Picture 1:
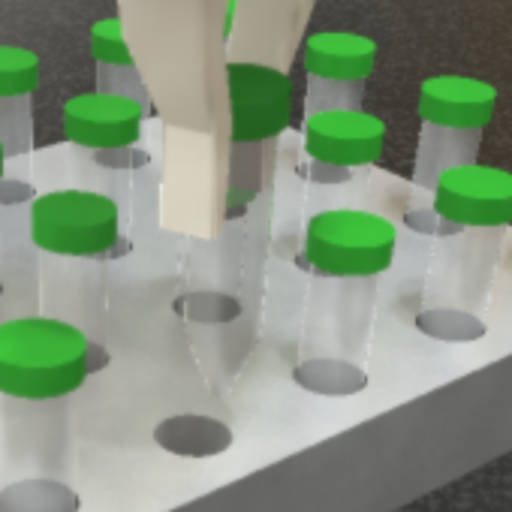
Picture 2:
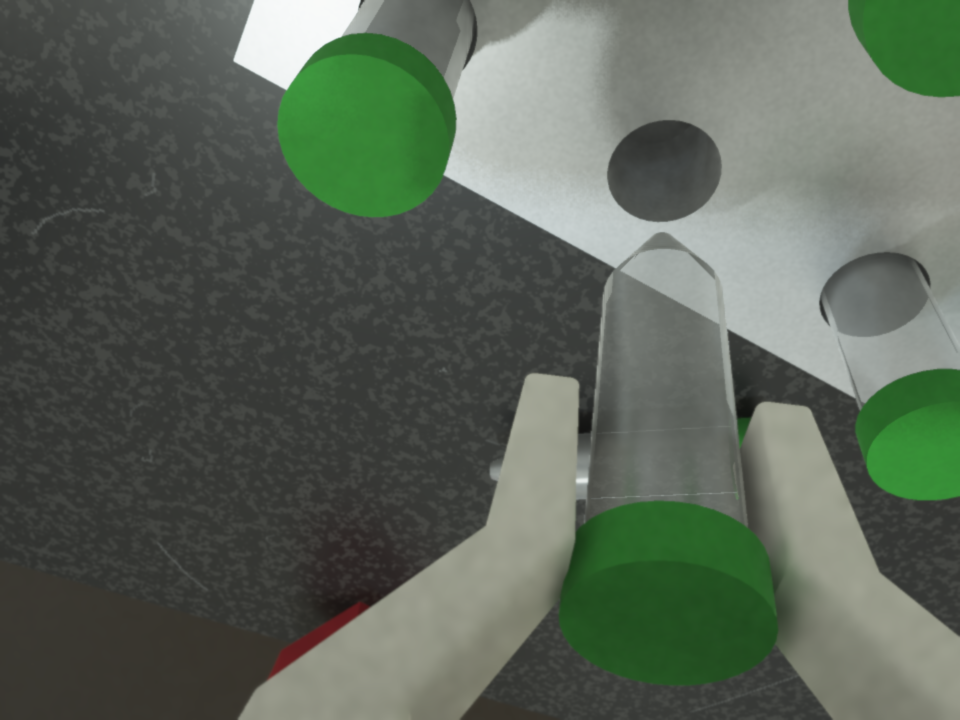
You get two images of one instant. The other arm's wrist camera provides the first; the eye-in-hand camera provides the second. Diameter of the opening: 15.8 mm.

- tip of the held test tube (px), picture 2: (661, 243)
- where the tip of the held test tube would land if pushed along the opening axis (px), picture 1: (214, 441)
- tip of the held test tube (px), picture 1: (219, 391)
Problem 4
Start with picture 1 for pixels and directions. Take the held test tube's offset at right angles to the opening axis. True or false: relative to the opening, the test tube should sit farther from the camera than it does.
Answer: True
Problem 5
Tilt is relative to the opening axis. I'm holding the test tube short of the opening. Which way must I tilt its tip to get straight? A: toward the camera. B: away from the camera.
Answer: A
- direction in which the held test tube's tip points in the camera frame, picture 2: [0.16, -0.63, 0.76]
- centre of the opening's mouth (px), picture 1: (193, 435)
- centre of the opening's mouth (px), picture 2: (663, 173)
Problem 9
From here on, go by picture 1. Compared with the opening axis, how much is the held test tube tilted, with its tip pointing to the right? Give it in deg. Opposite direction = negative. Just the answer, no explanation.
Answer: +1
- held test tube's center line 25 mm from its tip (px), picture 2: (662, 361)
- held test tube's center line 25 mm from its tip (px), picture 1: (227, 273)
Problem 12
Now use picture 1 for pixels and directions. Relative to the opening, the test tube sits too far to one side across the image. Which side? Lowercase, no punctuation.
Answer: right
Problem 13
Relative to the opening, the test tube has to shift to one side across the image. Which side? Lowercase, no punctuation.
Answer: left
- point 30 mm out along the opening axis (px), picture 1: (204, 295)
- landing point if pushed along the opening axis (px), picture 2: (657, 202)
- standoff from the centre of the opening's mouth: 11.2 mm
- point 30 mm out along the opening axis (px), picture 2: (680, 297)
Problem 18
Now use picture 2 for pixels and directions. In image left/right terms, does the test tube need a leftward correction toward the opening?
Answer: No
